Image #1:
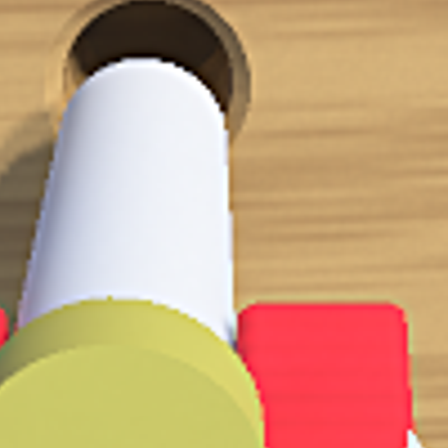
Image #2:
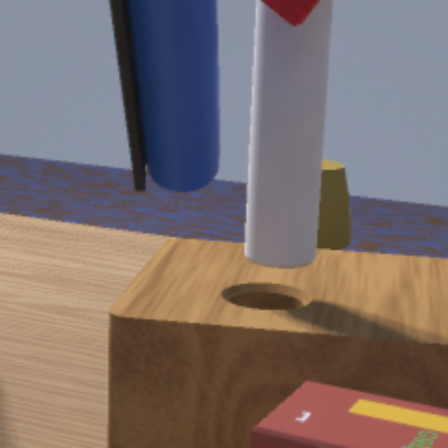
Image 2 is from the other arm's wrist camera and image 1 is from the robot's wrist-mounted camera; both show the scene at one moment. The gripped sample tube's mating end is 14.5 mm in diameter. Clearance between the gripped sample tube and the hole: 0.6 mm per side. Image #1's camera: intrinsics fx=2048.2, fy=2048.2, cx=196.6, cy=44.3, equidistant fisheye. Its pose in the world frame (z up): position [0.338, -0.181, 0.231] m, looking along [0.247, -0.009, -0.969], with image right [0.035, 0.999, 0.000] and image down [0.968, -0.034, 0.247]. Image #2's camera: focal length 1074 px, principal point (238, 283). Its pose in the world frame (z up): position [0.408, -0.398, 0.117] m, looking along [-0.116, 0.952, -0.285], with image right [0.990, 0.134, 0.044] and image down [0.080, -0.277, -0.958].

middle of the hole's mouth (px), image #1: (147, 86)
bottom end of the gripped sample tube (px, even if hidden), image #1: (142, 137)
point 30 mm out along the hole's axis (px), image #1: (138, 191)
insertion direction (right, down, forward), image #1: [0.00, -0.25, 0.97]
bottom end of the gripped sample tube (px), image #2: (279, 259)
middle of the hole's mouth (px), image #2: (266, 295)
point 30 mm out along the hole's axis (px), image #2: (274, 151)
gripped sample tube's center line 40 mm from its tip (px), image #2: (291, 59)
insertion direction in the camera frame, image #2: [-0.04, 0.96, 0.28]
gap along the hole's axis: 8.0 mm
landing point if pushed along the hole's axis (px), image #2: (277, 297)
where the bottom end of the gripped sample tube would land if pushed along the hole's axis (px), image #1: (145, 111)
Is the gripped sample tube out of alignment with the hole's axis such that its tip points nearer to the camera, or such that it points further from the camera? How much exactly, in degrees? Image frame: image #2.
0.0 deg
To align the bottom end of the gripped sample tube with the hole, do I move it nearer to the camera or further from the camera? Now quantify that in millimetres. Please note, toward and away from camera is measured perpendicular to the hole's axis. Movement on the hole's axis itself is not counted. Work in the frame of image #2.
further, 0.5 mm
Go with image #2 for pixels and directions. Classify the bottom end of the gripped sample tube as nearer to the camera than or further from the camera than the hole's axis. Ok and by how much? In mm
nearer, 0.5 mm
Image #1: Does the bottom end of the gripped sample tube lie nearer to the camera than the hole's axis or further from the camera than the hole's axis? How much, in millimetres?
further, 2.4 mm
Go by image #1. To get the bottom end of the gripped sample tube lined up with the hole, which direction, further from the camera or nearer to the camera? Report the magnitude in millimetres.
nearer, 2.4 mm
